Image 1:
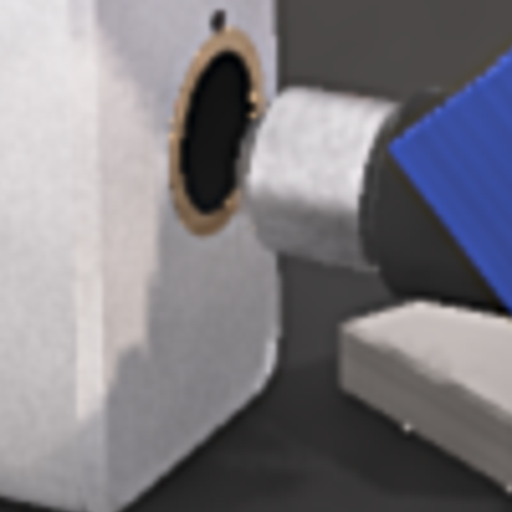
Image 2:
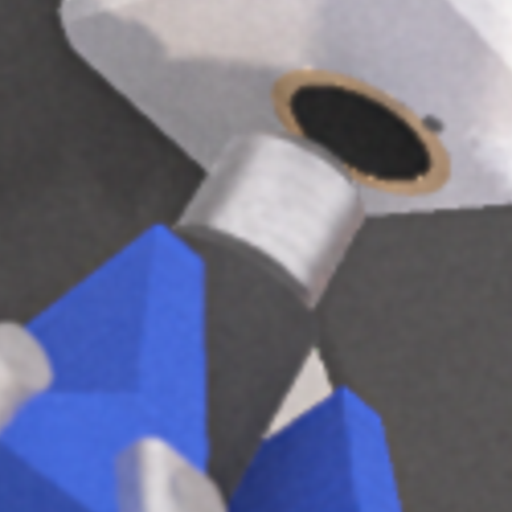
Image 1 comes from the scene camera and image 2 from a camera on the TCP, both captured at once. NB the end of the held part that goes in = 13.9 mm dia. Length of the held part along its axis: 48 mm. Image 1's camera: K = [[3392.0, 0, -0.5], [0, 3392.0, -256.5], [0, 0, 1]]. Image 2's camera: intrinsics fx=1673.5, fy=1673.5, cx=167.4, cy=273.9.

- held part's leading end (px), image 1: (262, 165)
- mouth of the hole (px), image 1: (217, 131)
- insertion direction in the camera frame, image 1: [-0.86, -0.10, 0.50]
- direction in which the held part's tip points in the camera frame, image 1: [-0.86, -0.10, 0.50]
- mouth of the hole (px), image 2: (359, 134)
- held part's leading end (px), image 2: (304, 164)
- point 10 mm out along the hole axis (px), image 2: (309, 221)
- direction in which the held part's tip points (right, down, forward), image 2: [0.48, -0.81, 0.34]
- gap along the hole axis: 0.6 cm
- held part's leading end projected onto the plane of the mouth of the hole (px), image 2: (332, 116)
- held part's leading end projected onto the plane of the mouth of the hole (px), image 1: (203, 154)
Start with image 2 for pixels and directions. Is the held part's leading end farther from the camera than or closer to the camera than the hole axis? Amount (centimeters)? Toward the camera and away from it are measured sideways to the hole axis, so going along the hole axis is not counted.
0.0 cm
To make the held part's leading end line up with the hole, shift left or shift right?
right
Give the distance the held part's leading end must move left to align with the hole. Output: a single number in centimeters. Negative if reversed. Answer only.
-0.3
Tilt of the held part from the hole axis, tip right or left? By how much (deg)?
0°
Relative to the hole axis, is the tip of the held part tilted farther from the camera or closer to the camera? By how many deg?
0°
